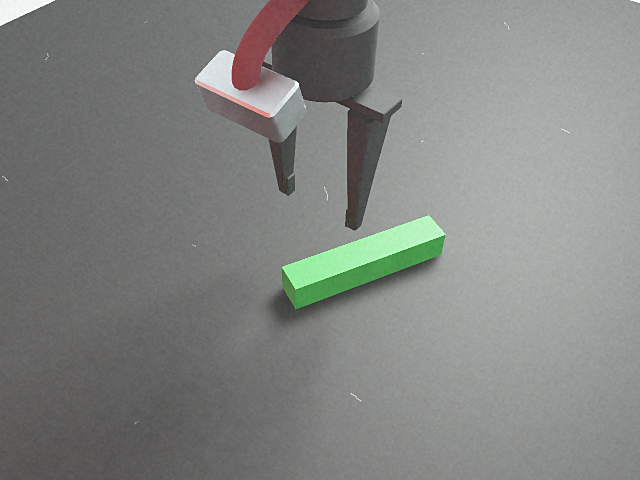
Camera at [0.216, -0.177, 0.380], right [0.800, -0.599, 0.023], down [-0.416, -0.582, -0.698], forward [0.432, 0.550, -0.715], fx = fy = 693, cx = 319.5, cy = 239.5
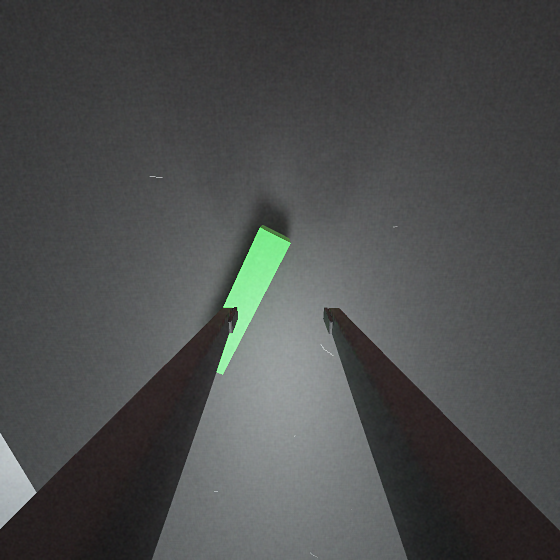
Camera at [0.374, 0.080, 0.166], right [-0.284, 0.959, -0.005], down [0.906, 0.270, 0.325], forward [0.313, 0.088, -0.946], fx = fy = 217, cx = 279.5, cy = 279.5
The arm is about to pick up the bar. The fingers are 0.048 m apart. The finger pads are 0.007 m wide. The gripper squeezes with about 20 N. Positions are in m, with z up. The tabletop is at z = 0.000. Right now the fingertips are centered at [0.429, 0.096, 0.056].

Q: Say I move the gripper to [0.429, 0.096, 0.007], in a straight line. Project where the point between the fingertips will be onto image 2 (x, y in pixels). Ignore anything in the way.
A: [280, 282]

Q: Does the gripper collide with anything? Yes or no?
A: Yes

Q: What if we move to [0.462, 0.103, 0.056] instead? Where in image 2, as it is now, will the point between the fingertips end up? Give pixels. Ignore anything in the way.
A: [275, 362]

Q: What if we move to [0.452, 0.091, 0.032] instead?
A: [263, 322]

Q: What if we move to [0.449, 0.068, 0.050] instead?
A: [227, 324]

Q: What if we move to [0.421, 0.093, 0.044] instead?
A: [279, 290]

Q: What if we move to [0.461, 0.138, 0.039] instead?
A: [324, 356]

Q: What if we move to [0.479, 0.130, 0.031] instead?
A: [305, 364]

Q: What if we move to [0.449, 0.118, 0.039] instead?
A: [303, 334]

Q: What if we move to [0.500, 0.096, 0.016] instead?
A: [256, 362]
